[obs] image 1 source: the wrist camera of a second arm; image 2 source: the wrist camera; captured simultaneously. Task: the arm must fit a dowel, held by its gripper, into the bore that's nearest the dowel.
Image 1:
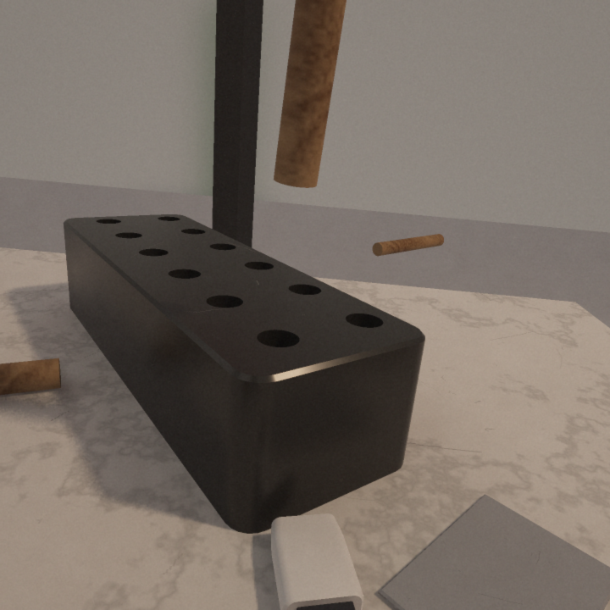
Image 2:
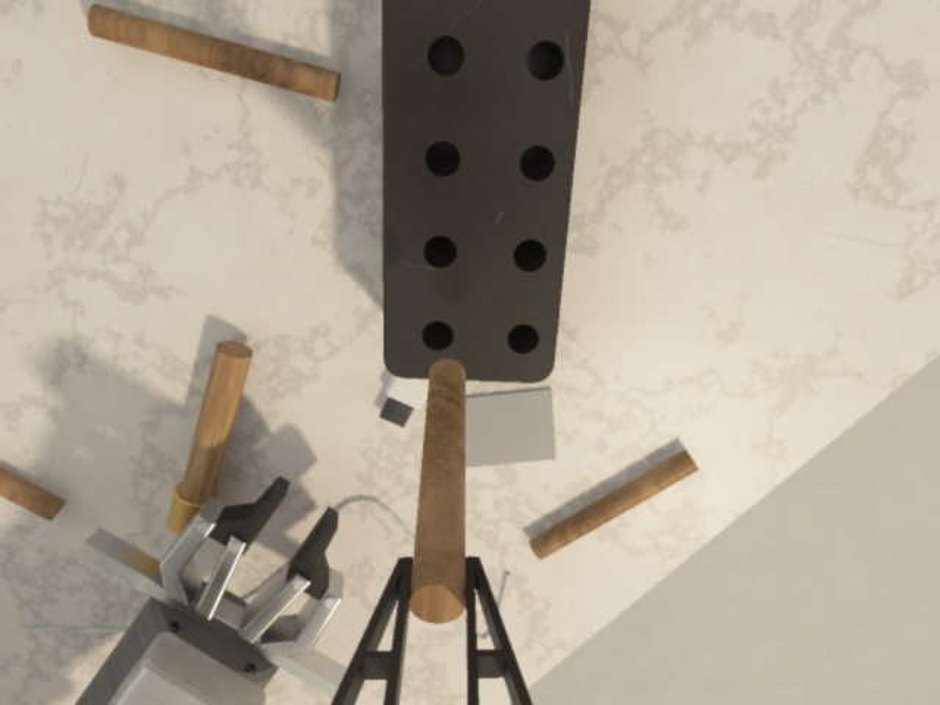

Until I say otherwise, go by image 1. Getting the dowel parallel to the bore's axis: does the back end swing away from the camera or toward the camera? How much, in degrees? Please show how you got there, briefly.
Leading end at (295, 182)
30 mm back along its center line: (314, 47)
If it were straight, that would be at (305, 47)
The difference has a component of 1.6 px toward the camera
At about 0.58 px/mm, that's 1.6 / 0.58 = 2.8 mm
Its back end leans asin(2.8 / 30) = 5° that way, so its leading end points away from the camera
Answer: Away, 5°
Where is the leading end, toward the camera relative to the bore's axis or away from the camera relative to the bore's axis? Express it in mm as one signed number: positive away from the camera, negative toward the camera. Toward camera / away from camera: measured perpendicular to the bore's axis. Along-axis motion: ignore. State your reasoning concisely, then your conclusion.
Image 1: leading end at (295, 182), bore at (278, 338)
Image 2: leading end at (447, 374), bore at (437, 336)
Let g be the gap along the axis, d the offset away from image 1's camera, and s the offset to the right in image 1
s ≈ 1.5 mm
In image 1 it looks 38.7 mm out along the axis: 0.91 g + 0.41 d = 38.7
In image 2 it looks 11.2 mm out along the axis: 0.36 g - 0.79 d + 0.49 s = 11.2
Solving: g = 40.2 mm, d = 5.1 mm
Answer: 5.1
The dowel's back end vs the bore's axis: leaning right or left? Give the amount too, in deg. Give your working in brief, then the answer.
Leading end at (295, 182)
30 mm back along its center line: (314, 47)
If it were straight, that would be at (305, 47)
The difference has a component of 9.0 px right
At about 4.45 px/mm, that's 9.0 / 4.45 = 2.0 mm
Its back end leans asin(2.0 / 30) = 4° that way, so its leading end points left
Answer: Right, 4°
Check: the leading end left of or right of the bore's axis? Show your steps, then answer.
Leading end at (295, 182), bore at (278, 338)
Gap along the axis ≈ 40.1 mm
Pushed straight in, it lands at (284, 331)
Its miss has a component of 5.4 px right
Scale that way ≈ 3.71 px/mm
Offset = 5.4 / 3.71 = 1.5 mm
Answer: Right
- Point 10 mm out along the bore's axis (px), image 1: (280, 302)
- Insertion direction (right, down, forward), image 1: [-0.08, 0.94, 0.34]
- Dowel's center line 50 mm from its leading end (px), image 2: (442, 483)
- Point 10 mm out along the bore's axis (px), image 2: (436, 346)
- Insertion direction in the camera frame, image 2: [-0.01, -0.39, 0.92]
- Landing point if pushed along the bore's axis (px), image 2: (449, 327)
